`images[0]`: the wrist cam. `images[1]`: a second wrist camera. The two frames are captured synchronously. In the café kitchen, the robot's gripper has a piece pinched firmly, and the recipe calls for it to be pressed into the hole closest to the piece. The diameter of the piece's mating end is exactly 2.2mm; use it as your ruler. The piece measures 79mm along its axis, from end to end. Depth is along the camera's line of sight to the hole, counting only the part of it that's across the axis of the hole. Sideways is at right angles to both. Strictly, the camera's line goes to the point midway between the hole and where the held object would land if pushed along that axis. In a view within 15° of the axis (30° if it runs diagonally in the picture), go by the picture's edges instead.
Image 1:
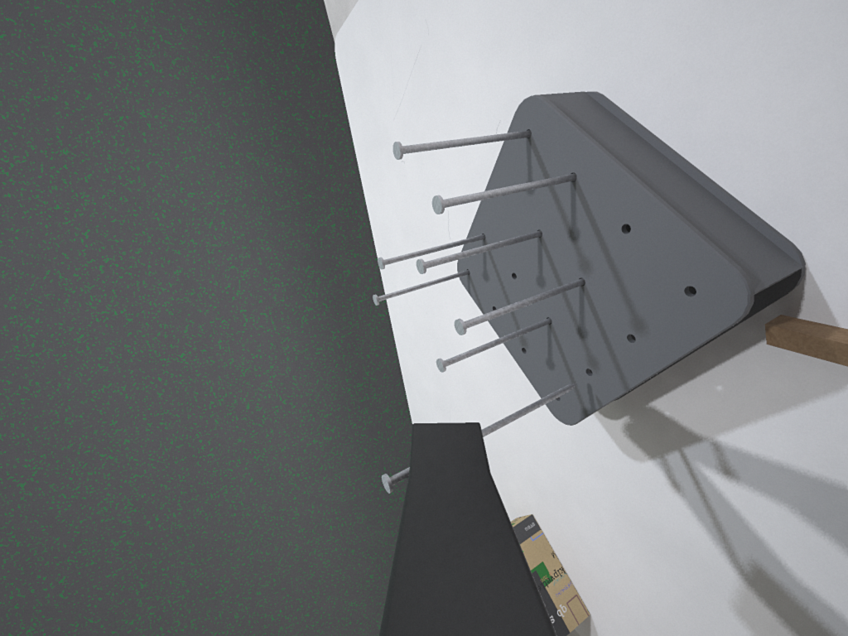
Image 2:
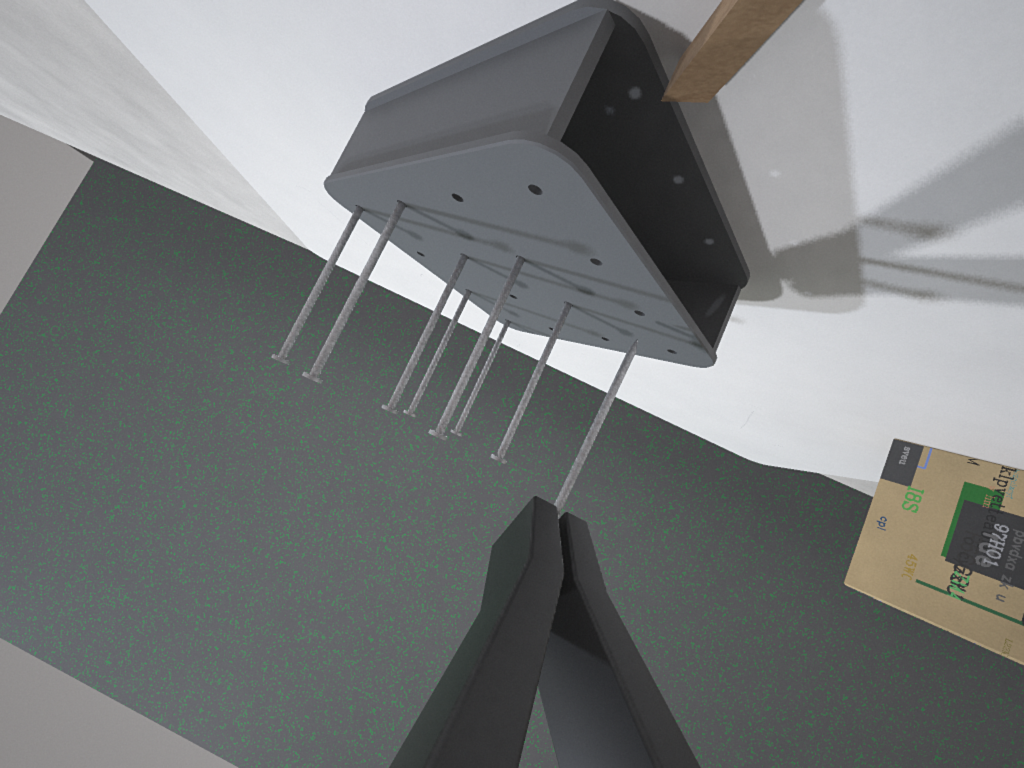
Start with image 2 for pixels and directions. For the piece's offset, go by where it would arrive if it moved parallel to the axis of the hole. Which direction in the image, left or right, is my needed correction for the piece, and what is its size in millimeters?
Left, 2.2 mm
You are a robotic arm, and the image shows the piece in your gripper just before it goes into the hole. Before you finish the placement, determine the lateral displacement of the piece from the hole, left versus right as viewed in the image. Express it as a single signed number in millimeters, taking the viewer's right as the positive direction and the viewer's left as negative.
+2.2 mm
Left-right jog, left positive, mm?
2.2 mm
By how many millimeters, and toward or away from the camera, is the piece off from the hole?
0.9 mm away from the camera.
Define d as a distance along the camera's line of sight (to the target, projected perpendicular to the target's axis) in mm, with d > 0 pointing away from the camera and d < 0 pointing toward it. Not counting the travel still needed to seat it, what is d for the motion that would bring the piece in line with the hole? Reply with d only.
-0.9
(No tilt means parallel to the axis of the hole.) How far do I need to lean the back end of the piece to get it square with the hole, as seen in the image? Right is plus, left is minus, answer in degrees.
2°
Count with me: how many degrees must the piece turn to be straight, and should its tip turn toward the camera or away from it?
4 degrees, toward the camera.
